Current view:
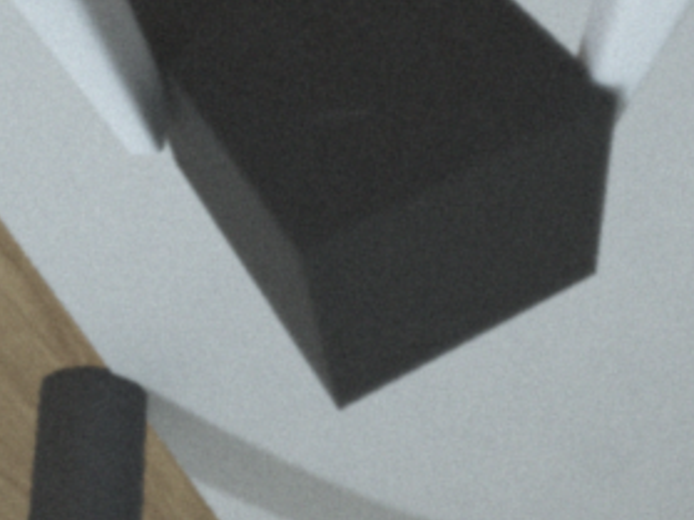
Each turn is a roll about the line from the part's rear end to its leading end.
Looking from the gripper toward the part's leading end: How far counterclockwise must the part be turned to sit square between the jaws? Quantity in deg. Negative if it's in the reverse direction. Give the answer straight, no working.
-30
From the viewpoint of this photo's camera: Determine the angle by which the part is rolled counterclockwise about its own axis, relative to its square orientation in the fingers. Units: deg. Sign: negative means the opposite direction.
30
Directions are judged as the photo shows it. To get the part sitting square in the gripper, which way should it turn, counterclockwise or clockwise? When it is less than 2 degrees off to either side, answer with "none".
clockwise
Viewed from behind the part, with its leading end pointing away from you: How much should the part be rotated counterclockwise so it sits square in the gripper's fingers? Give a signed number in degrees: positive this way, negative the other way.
-30
